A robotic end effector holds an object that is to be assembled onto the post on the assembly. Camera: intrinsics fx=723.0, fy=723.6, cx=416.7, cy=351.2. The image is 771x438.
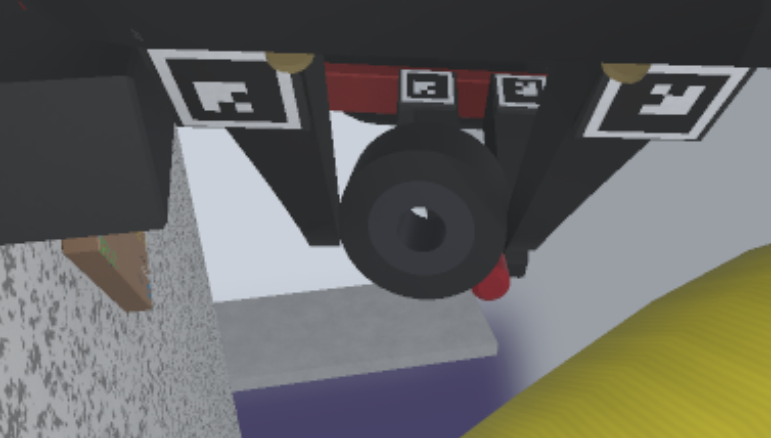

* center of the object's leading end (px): x=428, y=196

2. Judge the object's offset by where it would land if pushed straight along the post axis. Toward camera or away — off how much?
27 mm toward the camera.

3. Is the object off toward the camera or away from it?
toward

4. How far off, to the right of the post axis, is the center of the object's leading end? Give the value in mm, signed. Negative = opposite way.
-10
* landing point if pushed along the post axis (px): x=428, y=189
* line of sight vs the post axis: 31°

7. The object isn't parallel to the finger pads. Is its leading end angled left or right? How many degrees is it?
right, 8°
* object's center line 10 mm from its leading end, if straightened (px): x=430, y=217

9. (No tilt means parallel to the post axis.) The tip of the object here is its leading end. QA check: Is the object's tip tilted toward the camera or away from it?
The tip is tilted 3° toward the camera.
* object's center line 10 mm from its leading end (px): x=423, y=220
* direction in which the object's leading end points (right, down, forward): [0.12, -0.64, 0.76]

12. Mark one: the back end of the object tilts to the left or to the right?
left

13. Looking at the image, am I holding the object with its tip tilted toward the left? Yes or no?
No
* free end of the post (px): x=491, y=287
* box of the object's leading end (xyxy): [351, 120, 508, 263]
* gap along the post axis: 4 mm
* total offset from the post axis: 29 mm
